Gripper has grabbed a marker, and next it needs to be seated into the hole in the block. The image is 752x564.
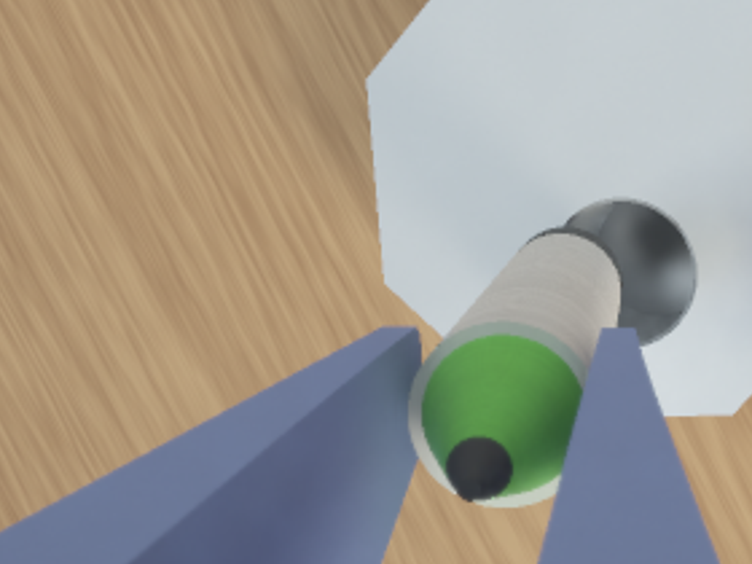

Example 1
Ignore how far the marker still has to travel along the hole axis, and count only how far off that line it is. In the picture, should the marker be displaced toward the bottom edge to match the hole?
No
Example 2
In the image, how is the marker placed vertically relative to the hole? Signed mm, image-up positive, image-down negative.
-1 mm
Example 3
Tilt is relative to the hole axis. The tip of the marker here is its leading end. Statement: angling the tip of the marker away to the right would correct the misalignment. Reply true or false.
true
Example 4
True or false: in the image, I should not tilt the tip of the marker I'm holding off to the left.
True
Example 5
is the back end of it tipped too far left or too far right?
right
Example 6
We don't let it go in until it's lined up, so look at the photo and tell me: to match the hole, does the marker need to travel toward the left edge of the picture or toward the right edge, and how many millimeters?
Toward the right edge, 9 mm
